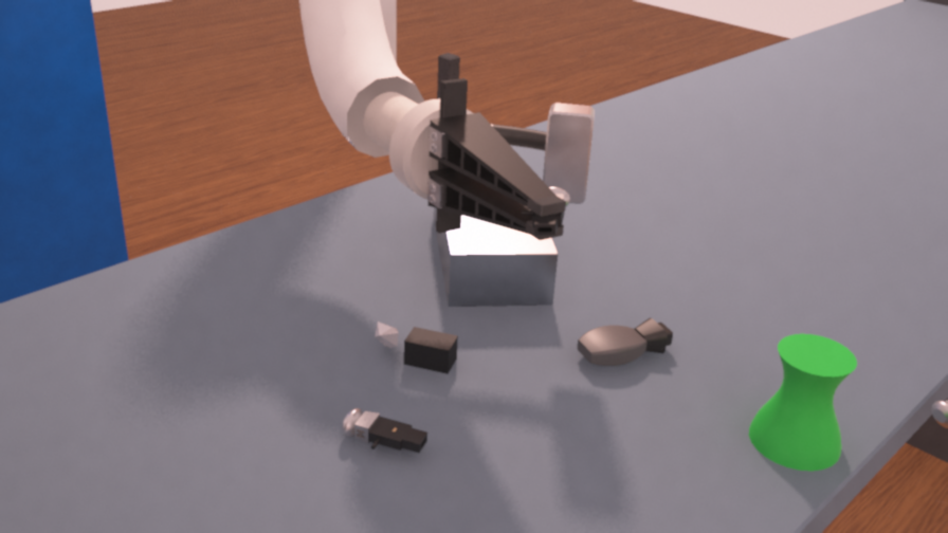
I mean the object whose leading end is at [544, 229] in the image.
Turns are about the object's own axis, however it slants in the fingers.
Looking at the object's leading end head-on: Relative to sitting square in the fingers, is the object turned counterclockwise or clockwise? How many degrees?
Counterclockwise, 7°
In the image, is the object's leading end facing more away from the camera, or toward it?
Toward
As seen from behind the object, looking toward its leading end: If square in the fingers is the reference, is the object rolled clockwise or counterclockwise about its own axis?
Clockwise
